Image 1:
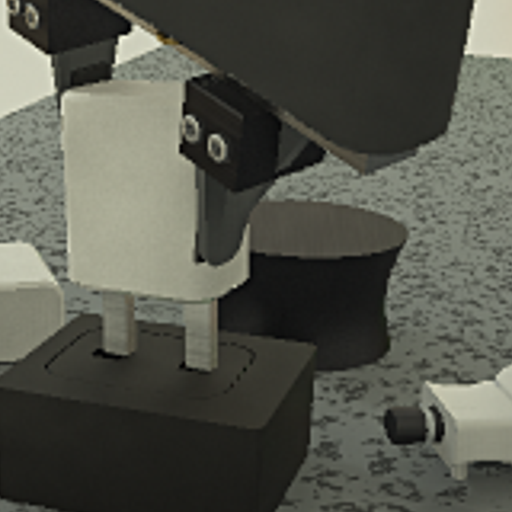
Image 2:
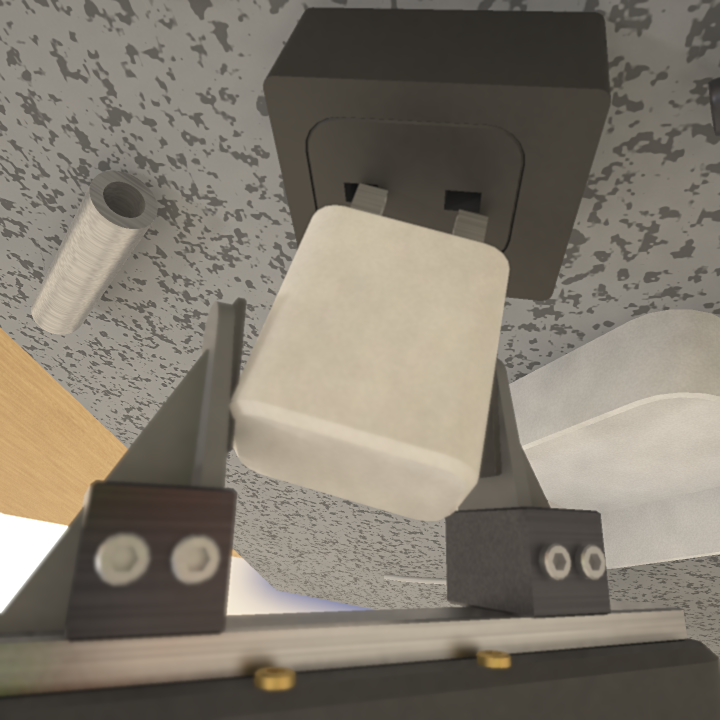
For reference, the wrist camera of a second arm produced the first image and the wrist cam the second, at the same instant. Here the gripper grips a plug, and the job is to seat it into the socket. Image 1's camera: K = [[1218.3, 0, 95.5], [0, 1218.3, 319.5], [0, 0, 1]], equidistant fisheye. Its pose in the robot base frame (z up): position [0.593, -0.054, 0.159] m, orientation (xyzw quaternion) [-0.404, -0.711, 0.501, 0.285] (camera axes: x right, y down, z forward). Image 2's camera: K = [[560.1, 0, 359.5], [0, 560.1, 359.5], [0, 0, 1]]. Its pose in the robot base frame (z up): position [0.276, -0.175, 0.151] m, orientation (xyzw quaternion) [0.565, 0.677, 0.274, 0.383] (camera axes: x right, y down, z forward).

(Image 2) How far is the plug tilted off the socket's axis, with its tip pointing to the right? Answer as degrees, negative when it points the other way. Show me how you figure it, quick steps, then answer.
Tip at (422, 205)
50 mm back along its center line: (365, 398)
If it were straight, that would be at (377, 401)
The difference has a component of 12.7 px to the left
At about 5.99 px/mm, that's 12.7 / 5.99 = 2.1 mm
Its rear end leans asin(2.1 / 50) = 2° that way, so its tip points to the right
Final answer: 2
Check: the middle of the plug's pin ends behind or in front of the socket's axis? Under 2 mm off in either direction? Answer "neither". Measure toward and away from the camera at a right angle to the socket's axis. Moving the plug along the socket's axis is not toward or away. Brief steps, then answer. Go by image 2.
Image 2: tip at (422, 205), socket at (411, 197)
Image 1: tip at (160, 360), socket at (151, 360)
Let g be the gap along the axis, d the offset away from image 2's camera, and s the offset to the right in image 2
s ≈ 2.7 mm
In image 2 it looks 1.1 mm out along the axis: 0.63 g + 0.77 d - 0.01 s = 1.1
In image 1 it looks 0.1 mm out along the axis: 0.93 g - 0.32 d - 0.18 s = 0.1
Solving: g = 0.9 mm, d = 0.7 mm
Final answer: neither
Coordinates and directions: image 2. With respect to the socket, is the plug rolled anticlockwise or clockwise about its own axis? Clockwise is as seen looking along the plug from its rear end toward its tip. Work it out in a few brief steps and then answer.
Across its tip, its midline runs from (359, 189) to (485, 222)
Matched to the socket, that would run from (359, 198) to (488, 213)
So it's rolled about 11° clockwise
Final answer: clockwise
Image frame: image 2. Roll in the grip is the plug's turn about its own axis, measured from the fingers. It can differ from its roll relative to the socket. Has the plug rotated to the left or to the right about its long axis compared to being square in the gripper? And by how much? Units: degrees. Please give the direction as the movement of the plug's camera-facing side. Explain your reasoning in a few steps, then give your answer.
Across its tip, its midline runs from (359, 189) to (485, 222)
Square in the fingers, that would run from (366, 170) to (474, 238)
So it's rolled about 21° to the left
Final answer: left, 21 deg
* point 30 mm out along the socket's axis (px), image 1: (153, 237)
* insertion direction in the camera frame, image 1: [0.00, 0.94, 0.34]
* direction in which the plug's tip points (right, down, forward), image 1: [0.04, 0.95, 0.32]
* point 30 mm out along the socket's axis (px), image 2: (385, 300)
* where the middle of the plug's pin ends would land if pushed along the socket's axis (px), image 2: (422, 203)
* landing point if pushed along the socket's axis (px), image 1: (160, 363)
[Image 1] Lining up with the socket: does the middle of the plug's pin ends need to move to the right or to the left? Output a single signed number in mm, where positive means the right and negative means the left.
-2.0
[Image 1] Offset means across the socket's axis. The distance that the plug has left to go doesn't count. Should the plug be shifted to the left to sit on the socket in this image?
Yes
